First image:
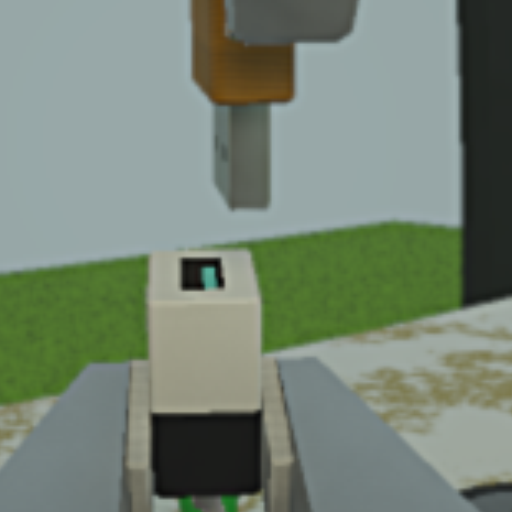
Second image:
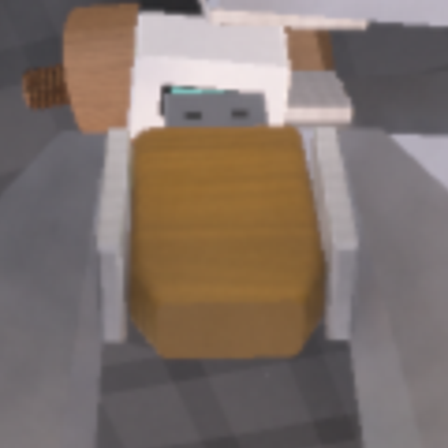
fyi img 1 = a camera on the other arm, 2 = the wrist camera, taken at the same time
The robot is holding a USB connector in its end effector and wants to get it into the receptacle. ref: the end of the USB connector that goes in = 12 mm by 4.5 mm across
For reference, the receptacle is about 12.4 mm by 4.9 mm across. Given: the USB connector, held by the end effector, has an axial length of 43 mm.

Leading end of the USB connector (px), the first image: [240, 196]
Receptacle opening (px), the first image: [201, 273]
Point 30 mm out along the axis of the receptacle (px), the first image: [196, 9]
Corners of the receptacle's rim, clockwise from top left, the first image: [179, 258], [220, 257], [225, 289], [180, 290]
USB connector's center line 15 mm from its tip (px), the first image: [240, 64]
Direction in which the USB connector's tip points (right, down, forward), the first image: [0.01, 0.98, 0.20]
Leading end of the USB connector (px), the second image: [214, 108]
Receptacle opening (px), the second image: [208, 104]
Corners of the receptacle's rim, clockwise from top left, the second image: [161, 83], [259, 92], [254, 125], [157, 117]
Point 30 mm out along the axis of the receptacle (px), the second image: [211, 239]
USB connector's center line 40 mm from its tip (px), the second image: [228, 312]
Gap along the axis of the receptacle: 9 mm
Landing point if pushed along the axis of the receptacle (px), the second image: [213, 73]
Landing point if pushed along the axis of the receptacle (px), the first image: [241, 272]

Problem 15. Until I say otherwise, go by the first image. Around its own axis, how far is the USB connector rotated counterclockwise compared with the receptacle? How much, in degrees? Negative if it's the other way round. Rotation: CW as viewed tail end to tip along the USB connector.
5.9

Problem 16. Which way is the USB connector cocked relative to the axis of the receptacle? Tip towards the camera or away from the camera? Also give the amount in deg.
Away, 0.8 deg

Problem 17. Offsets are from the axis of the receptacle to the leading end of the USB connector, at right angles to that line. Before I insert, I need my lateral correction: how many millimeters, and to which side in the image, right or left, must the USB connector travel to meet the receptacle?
5 mm, left

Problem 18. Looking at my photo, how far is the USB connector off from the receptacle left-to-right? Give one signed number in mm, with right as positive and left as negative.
+5 mm

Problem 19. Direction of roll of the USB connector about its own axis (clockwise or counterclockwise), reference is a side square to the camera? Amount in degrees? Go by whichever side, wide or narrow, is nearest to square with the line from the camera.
Counterclockwise, 9.5 deg
